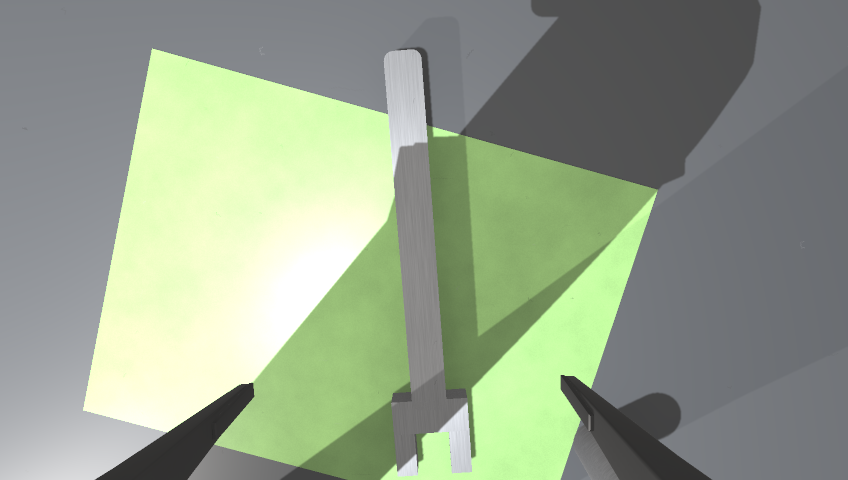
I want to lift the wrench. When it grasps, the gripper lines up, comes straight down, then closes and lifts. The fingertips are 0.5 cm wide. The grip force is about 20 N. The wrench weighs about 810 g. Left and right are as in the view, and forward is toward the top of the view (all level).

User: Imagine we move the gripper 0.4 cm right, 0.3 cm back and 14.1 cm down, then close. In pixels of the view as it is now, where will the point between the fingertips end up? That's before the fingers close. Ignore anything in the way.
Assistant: (423, 294)

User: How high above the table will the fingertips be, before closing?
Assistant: 0.4 cm

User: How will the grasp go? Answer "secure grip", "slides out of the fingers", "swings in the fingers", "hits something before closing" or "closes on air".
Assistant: secure grip
